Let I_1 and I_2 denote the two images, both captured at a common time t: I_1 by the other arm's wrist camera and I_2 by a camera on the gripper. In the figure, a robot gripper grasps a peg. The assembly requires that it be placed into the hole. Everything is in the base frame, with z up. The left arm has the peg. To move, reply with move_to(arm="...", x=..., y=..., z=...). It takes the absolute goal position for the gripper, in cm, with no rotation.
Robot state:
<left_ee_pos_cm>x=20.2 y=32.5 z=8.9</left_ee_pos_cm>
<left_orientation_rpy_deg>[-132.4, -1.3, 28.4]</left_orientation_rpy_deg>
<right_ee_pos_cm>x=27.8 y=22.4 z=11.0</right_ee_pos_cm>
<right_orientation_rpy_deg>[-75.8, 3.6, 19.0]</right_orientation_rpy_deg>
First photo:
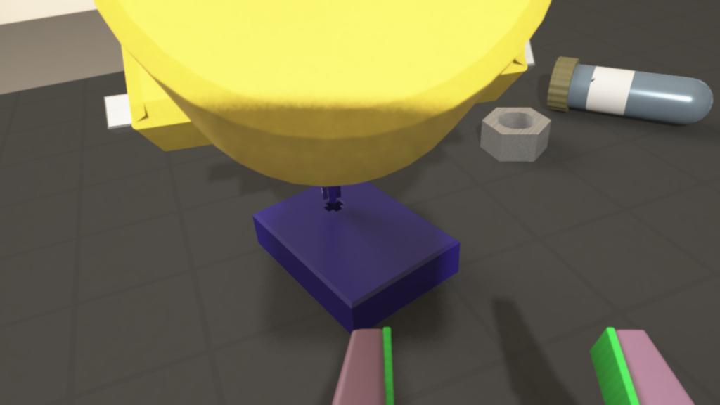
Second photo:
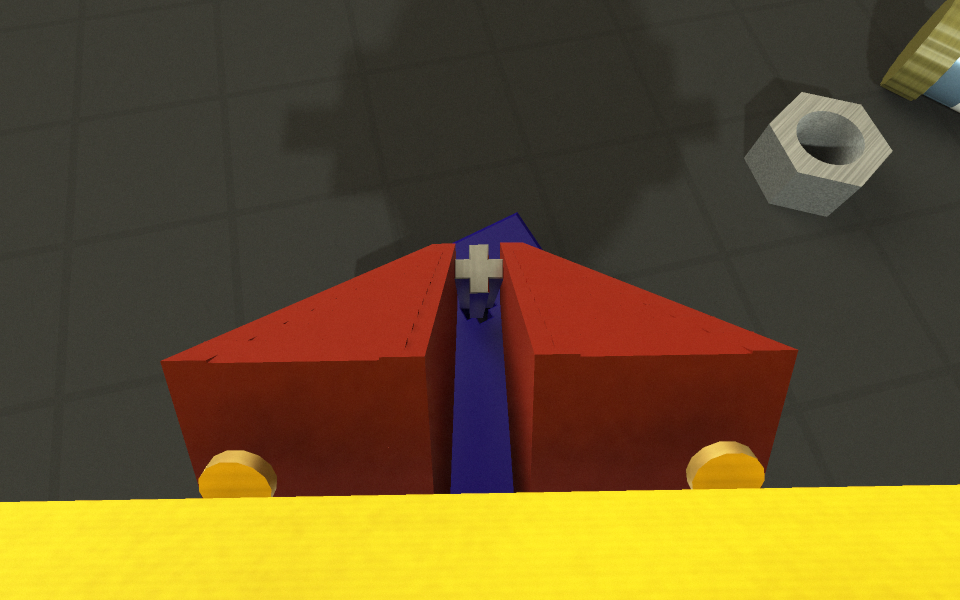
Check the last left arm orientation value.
[-132.4, -1.3, 28.4]
